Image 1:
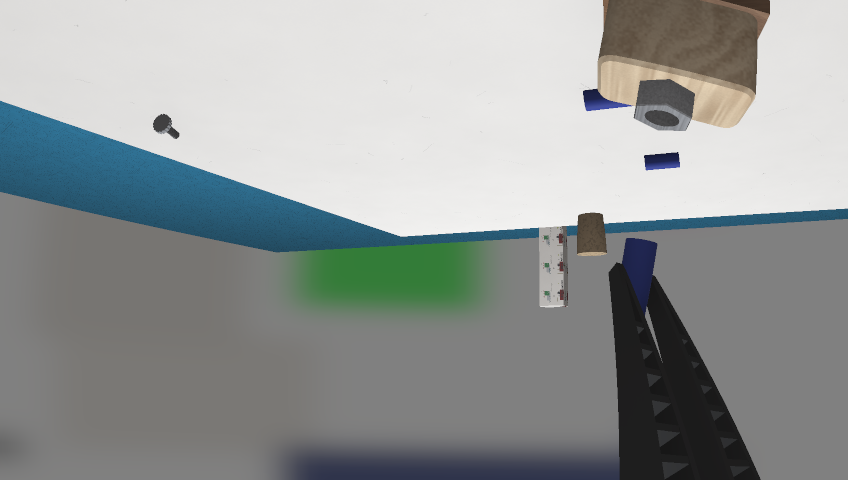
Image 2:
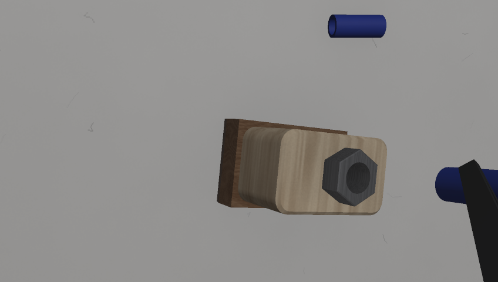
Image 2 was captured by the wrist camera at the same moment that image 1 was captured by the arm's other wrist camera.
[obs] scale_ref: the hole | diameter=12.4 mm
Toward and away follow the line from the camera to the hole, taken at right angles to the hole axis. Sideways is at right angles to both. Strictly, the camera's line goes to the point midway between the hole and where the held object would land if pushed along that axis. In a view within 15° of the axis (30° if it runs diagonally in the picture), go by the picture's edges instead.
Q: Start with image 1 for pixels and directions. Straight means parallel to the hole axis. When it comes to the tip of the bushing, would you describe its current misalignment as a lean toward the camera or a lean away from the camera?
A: Toward
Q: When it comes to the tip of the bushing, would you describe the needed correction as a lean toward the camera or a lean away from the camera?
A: Away
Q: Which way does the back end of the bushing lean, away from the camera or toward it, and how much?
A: Away from the camera, 3 degrees.
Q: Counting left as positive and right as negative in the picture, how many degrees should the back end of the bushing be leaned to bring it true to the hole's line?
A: 4°
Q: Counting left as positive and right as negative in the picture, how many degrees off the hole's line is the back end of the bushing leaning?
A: -4°
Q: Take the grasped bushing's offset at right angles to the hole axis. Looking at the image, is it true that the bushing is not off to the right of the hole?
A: No
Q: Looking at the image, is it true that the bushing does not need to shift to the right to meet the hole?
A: Yes
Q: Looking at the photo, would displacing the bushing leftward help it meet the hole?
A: Yes
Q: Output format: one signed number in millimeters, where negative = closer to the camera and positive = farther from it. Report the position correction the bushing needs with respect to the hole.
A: -3.2
